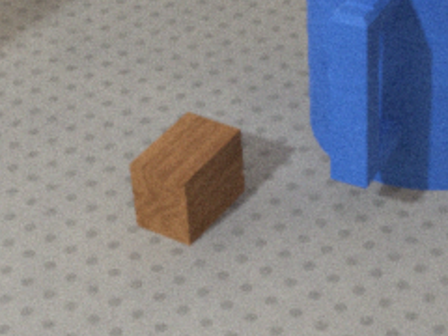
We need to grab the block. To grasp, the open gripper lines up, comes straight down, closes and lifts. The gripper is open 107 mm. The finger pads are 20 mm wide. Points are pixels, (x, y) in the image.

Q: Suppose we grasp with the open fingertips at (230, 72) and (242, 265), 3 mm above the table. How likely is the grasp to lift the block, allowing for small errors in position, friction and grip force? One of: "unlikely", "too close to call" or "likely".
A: unlikely
